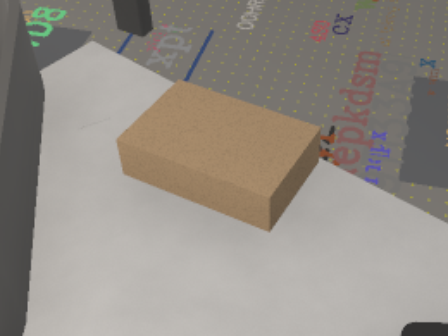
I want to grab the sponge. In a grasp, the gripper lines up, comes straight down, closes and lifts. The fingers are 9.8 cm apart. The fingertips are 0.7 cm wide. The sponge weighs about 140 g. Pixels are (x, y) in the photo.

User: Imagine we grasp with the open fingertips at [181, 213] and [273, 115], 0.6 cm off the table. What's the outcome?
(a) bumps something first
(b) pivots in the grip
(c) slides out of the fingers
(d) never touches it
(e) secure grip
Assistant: e
